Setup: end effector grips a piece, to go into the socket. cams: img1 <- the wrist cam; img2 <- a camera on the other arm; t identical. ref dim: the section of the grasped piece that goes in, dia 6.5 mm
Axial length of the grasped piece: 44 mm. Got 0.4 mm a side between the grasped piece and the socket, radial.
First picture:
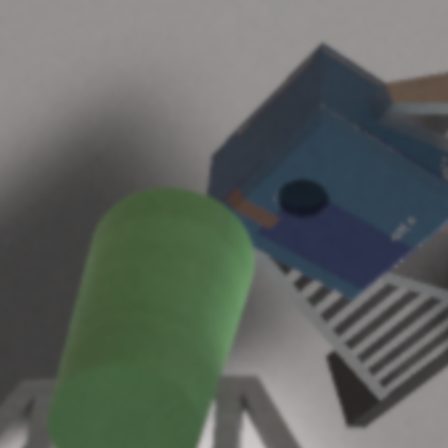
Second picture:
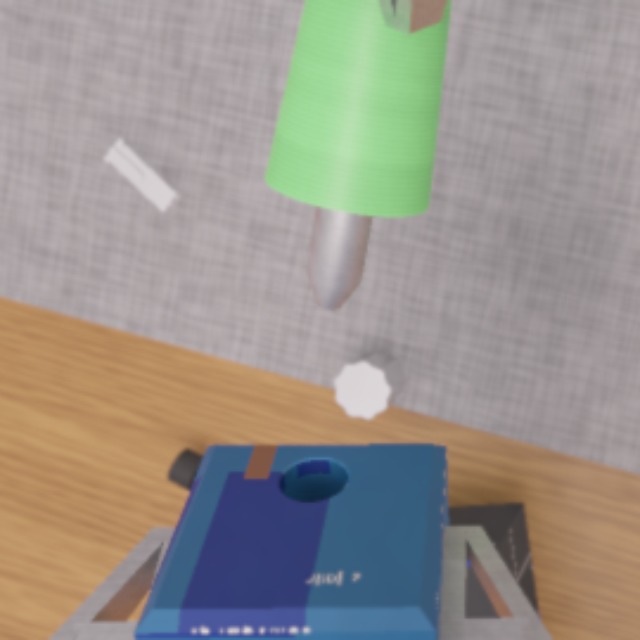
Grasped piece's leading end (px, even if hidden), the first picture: [189, 200]
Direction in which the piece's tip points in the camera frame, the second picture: [-0.22, 0.93, 0.29]
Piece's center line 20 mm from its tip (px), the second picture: [356, 142]
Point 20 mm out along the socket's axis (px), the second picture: [298, 321]
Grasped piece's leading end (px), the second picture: [329, 305]
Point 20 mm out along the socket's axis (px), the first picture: [298, 307]

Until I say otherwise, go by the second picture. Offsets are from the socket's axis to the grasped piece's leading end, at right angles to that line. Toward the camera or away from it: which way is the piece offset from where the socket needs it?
Away

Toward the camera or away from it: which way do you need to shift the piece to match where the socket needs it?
Toward
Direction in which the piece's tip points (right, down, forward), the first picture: [-0.02, -0.40, 0.92]
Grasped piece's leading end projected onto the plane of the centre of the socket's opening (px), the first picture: [198, 140]
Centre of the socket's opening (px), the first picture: [302, 199]

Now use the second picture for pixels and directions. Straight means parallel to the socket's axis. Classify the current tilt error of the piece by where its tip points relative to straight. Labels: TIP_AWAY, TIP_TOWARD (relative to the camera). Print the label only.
TIP_TOWARD

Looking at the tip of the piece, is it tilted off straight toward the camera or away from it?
Toward
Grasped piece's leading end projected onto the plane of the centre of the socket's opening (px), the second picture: [335, 387]

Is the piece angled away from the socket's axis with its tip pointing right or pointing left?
Left
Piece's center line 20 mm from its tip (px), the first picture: [165, 286]
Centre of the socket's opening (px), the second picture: [313, 479]

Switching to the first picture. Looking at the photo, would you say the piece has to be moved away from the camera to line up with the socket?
Yes

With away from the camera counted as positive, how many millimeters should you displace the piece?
9.5 mm

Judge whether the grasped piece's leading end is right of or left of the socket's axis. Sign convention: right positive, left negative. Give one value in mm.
-14.9

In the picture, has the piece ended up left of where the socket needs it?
Yes
